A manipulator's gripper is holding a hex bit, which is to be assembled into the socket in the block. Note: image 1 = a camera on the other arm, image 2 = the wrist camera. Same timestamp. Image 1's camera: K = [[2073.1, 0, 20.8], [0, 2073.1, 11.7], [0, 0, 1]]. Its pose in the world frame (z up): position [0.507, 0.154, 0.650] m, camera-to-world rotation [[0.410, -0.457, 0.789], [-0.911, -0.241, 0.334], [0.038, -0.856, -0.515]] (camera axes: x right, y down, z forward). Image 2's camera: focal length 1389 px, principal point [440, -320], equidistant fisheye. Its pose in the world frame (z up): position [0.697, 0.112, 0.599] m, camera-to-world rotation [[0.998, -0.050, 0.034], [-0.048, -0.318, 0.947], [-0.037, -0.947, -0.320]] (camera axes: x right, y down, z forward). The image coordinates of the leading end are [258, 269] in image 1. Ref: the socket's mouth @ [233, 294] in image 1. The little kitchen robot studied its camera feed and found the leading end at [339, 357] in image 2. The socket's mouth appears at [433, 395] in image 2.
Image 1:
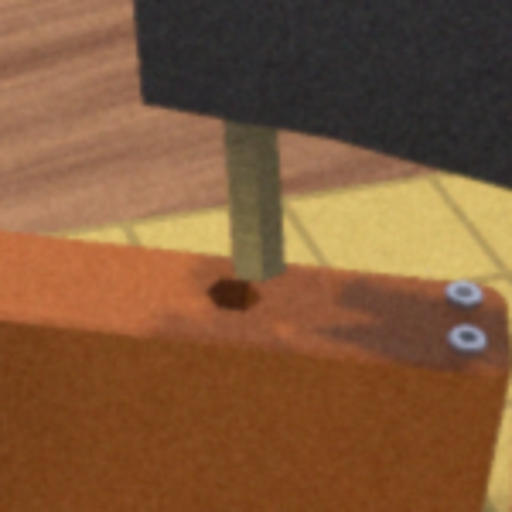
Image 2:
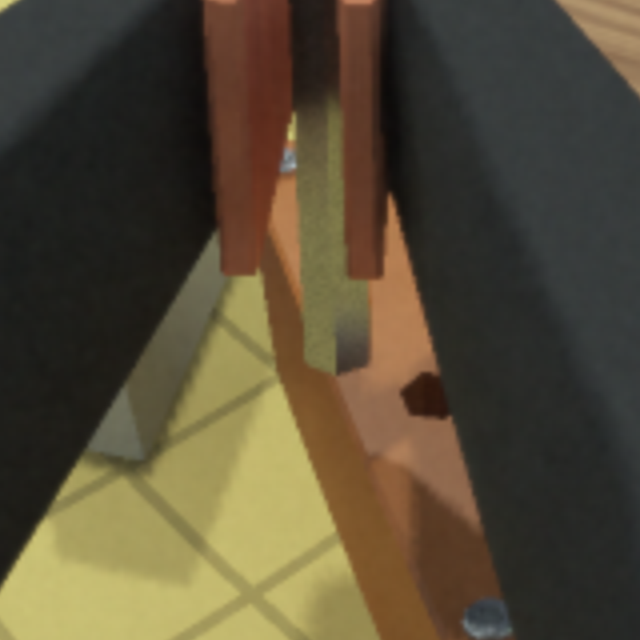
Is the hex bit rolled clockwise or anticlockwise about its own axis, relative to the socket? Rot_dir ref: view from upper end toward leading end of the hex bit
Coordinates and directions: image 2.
clockwise

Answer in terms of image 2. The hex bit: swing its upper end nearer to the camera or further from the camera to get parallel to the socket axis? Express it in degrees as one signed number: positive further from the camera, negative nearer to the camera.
-10

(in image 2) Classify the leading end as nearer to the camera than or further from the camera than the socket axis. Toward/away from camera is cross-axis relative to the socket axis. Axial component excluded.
nearer

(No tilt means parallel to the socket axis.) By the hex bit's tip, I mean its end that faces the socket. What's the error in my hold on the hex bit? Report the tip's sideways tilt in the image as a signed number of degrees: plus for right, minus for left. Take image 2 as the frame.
-3°

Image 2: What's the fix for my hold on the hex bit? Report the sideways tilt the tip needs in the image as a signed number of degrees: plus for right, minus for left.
3°

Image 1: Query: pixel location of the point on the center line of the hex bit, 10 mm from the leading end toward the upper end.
[253, 192]

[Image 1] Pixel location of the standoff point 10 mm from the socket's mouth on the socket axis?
[241, 227]

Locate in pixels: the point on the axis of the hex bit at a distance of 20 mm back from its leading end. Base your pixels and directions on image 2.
[332, 165]

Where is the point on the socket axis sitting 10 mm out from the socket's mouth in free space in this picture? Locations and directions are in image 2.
[429, 325]

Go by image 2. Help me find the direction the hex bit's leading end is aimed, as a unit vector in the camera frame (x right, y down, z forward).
[0.00, 0.99, 0.15]

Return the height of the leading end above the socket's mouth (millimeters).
11.1

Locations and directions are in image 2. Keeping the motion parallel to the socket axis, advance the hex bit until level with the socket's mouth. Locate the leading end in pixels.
[348, 435]

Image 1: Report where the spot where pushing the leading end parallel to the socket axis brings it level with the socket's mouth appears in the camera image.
[249, 346]

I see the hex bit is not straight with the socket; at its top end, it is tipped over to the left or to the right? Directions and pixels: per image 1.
It is tipped to the left.
